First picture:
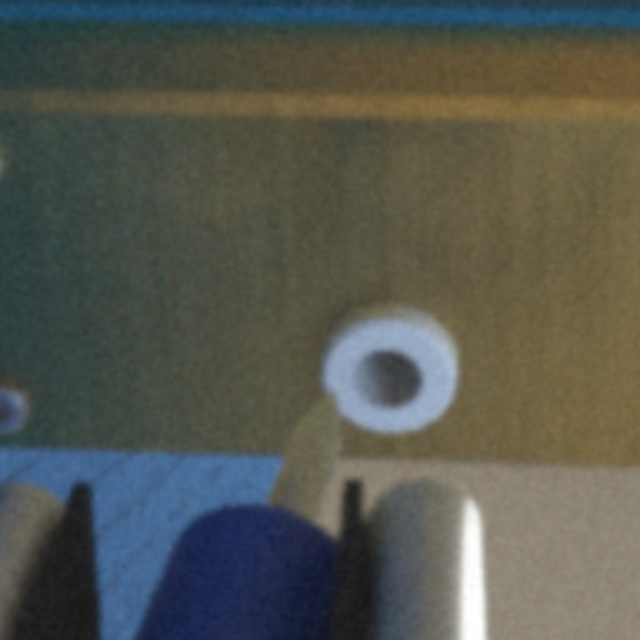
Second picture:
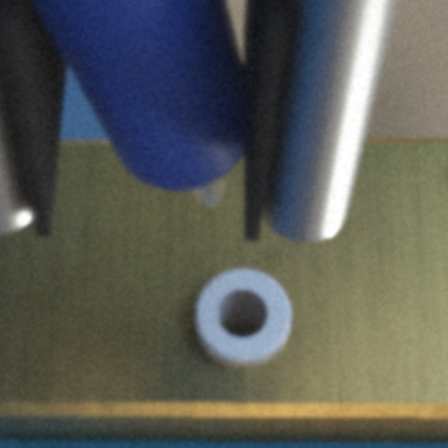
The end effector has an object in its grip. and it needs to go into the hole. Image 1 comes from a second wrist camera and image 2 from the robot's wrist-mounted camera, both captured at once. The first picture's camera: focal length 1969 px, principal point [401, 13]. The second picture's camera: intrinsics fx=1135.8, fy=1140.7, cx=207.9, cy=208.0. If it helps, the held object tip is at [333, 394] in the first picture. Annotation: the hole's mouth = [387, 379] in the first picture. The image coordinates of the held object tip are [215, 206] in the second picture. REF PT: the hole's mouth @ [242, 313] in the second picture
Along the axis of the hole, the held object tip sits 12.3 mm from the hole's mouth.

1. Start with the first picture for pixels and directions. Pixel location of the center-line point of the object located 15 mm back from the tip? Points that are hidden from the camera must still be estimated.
[282, 538]
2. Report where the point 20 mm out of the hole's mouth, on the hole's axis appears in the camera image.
[362, 550]
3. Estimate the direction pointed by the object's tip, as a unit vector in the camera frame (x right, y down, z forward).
[0.18, -0.44, 0.88]
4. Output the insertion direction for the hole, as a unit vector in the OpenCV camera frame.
[0.08, -0.41, 0.91]
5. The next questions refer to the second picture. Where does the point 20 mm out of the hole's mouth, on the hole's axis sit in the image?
[239, 245]
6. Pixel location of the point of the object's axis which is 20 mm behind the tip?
[180, 118]
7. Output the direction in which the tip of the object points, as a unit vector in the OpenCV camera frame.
[0.15, 0.36, 0.92]
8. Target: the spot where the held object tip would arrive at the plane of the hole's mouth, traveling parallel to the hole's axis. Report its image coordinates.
[218, 250]
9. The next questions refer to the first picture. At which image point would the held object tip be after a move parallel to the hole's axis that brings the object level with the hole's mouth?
[350, 298]
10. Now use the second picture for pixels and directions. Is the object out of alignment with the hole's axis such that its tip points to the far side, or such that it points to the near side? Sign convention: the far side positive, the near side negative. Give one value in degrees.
1
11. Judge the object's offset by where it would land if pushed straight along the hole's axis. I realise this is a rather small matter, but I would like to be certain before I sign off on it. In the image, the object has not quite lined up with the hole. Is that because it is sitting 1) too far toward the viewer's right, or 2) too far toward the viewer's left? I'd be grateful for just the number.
2
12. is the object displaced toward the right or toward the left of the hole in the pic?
toward the left
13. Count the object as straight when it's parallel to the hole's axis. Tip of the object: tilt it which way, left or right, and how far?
6° to the left
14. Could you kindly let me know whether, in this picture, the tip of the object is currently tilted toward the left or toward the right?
The tip is tilted toward the right.
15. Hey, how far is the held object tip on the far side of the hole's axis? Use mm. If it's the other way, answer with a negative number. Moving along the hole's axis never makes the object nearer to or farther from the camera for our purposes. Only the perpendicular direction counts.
7
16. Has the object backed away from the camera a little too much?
Yes
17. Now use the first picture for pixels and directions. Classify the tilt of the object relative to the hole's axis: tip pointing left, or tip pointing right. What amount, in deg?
right, 6 degrees
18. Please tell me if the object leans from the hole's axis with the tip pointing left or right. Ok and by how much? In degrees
right, 6 degrees
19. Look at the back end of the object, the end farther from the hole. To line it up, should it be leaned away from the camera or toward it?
Toward it
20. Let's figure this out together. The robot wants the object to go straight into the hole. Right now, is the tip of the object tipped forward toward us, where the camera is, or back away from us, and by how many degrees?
Forward toward us, 3 degrees.
